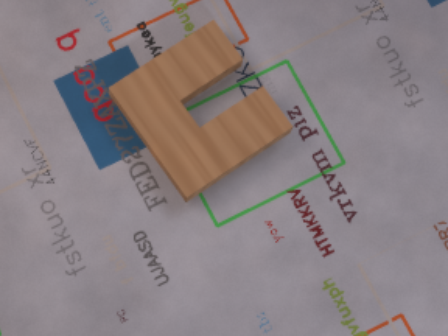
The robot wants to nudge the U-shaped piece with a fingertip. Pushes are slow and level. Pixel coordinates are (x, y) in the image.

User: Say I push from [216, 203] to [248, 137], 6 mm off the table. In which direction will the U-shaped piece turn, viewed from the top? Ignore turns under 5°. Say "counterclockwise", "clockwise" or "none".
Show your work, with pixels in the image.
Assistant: In the image, it goes mostly up.
The center of mass is at [196, 112].
The push's line passes right of the center of mass.
Pushing up, right of the center of mass, turns it counterclockwise.
Answer: counterclockwise
